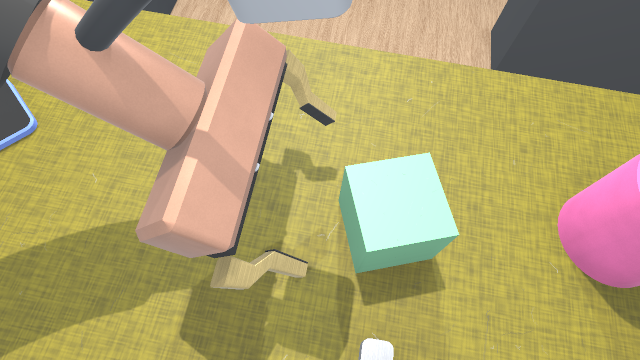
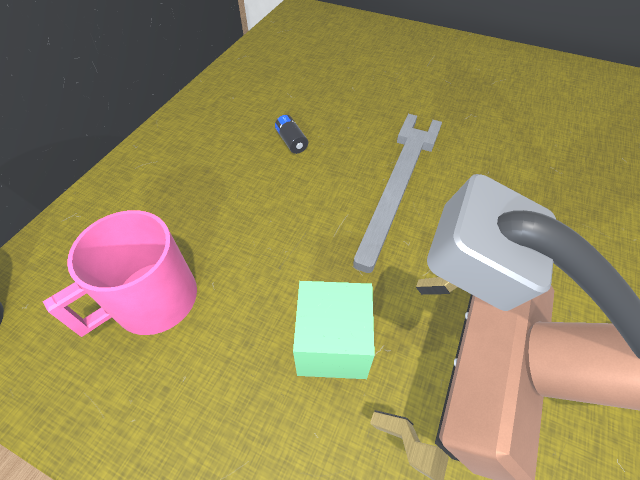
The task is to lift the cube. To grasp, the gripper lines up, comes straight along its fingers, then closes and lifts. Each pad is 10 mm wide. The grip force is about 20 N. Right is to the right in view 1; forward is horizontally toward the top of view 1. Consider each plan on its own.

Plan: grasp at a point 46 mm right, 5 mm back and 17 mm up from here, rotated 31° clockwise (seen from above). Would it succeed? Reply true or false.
false

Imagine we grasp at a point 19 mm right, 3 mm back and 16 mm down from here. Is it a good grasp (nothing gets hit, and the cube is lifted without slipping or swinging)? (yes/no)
no

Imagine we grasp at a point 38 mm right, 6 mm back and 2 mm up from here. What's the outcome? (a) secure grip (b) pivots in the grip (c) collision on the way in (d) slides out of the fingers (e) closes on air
a

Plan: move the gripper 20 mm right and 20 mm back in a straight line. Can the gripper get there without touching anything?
Yes
